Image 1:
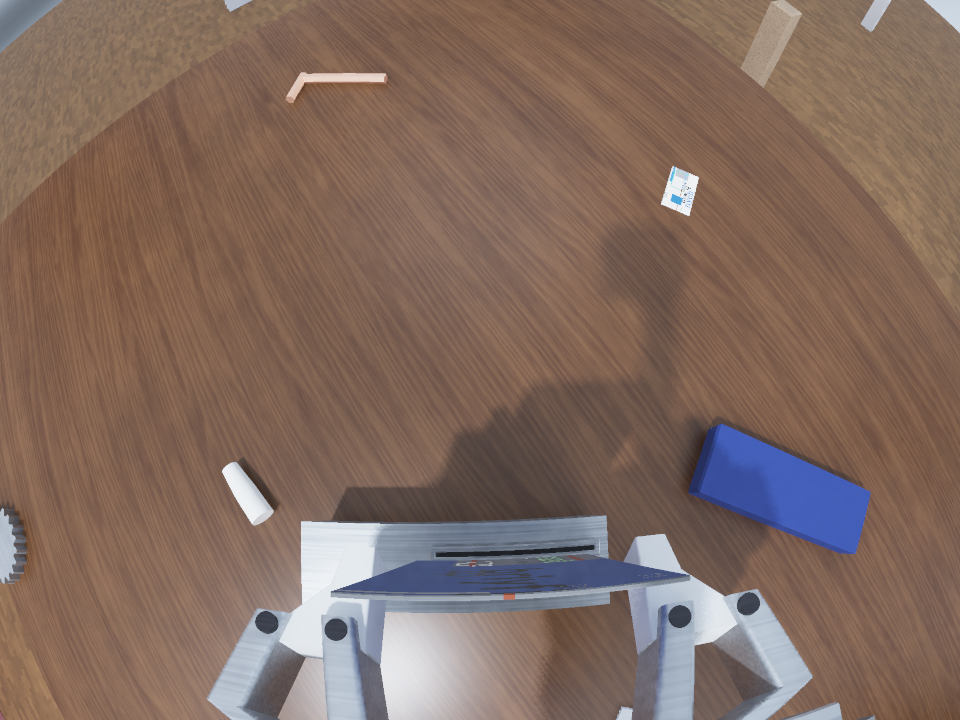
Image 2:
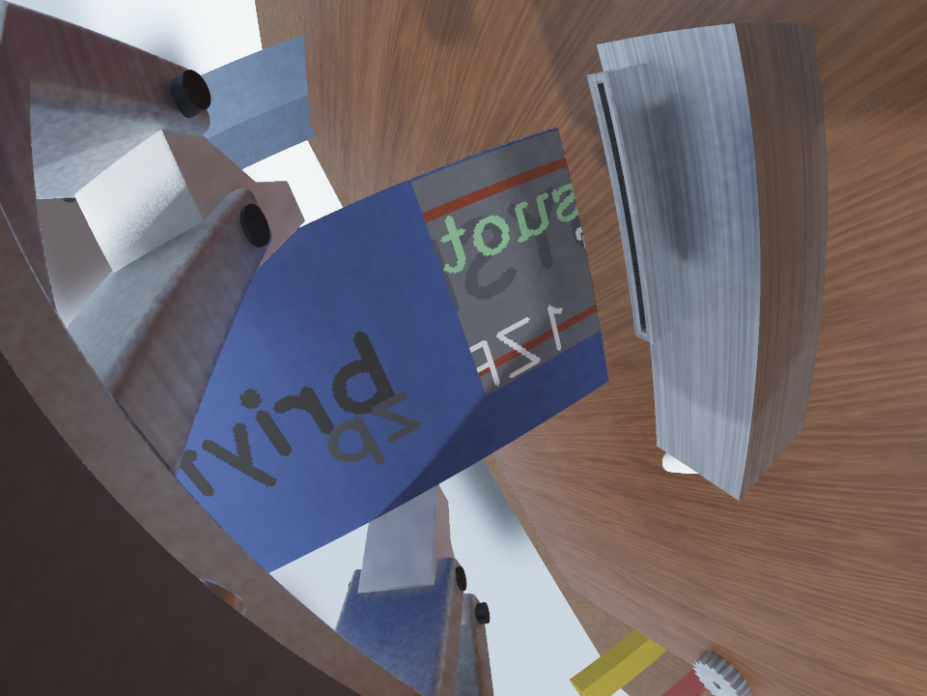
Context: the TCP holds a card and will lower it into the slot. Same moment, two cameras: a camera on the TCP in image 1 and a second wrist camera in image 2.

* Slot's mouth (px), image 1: (515, 552)
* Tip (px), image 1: (501, 560)
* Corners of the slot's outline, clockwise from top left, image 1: (437, 552), (592, 545), (592, 549), (437, 557)
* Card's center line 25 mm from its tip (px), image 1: (503, 566)
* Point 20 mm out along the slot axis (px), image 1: (518, 558)
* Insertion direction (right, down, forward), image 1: [0.02, 0.30, 0.95]
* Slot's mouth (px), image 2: (626, 219)
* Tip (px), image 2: (588, 267)
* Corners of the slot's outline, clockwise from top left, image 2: (595, 87), (601, 86), (644, 332), (639, 330)
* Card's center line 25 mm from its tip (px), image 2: (476, 326)
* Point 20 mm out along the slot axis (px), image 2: (550, 257)
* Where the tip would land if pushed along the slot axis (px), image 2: (634, 243)
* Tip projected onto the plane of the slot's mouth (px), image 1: (501, 556)

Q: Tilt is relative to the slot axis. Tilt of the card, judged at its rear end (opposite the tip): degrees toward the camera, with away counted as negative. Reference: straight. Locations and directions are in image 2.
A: -2.0°

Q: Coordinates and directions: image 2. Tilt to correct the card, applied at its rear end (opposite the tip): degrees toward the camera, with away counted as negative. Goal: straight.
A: 2.0°

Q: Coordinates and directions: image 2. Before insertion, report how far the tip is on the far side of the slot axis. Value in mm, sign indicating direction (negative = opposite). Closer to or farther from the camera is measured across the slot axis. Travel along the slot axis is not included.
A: +1.3
